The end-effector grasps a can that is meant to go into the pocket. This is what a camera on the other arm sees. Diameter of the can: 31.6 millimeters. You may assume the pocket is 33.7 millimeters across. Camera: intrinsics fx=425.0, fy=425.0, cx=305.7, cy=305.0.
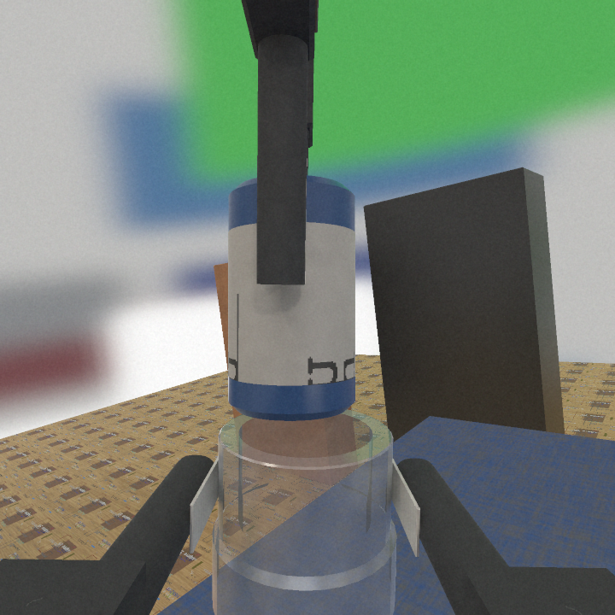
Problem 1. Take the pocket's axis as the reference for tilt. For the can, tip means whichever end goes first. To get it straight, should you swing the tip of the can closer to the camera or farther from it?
farther
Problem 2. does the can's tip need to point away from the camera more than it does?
yes
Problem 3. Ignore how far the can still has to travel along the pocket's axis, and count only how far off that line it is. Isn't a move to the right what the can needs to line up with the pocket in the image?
Yes
